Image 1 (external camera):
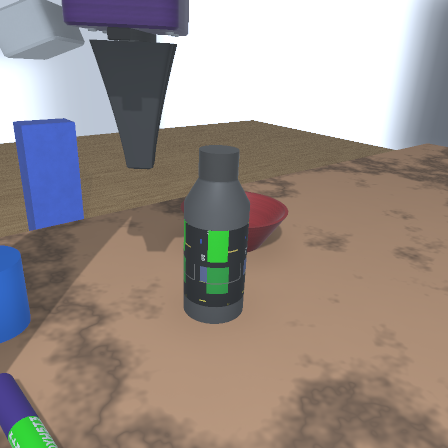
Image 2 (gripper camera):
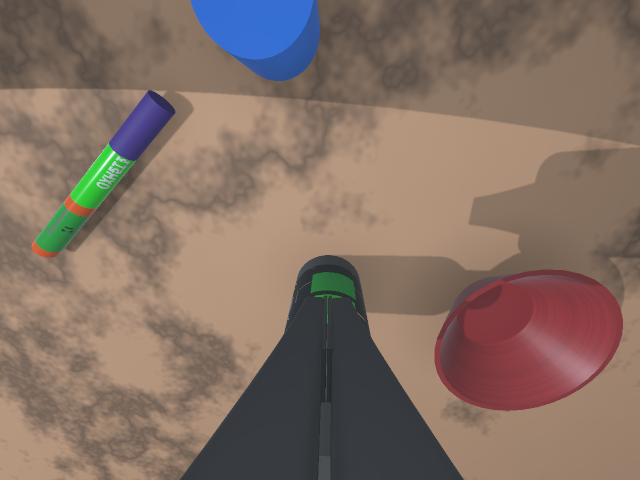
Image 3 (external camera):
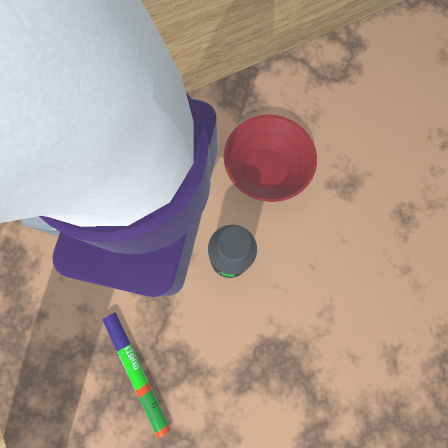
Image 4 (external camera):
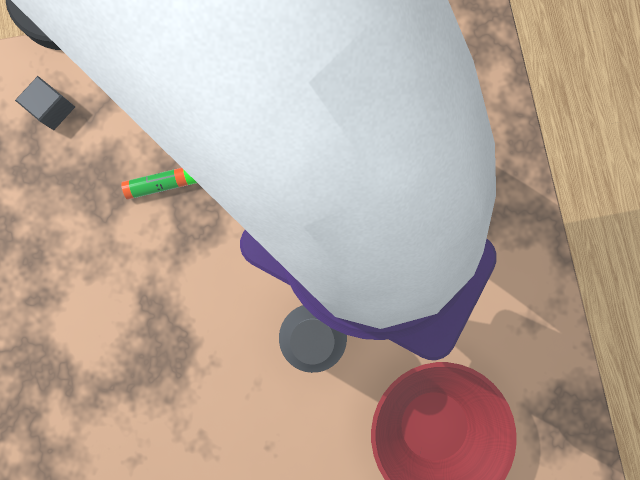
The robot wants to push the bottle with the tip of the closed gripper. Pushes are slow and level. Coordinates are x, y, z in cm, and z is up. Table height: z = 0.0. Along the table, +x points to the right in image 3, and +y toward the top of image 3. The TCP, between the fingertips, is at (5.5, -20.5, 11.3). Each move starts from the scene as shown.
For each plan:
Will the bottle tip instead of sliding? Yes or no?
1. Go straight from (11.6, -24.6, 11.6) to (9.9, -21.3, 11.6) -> Yes
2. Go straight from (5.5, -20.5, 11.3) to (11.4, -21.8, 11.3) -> Yes
